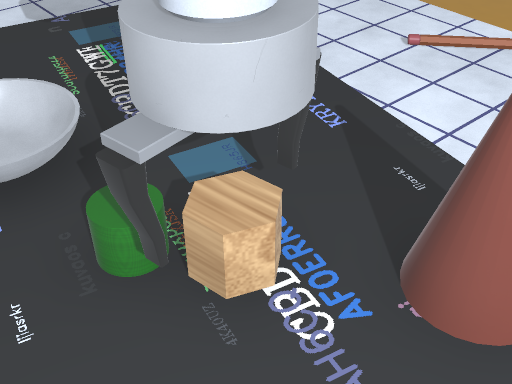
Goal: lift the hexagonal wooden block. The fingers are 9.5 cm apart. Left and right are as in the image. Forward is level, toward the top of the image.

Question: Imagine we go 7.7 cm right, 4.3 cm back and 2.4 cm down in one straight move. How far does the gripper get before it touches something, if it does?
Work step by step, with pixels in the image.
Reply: Path of the gripper's tip: (228, 207) to (387, 301)
Height above the table: 3.9 cm to 1.5 cm
After 7.7 cm, a finger hits the plastic cone at (420, 235).
Answer: About 7.7 cm
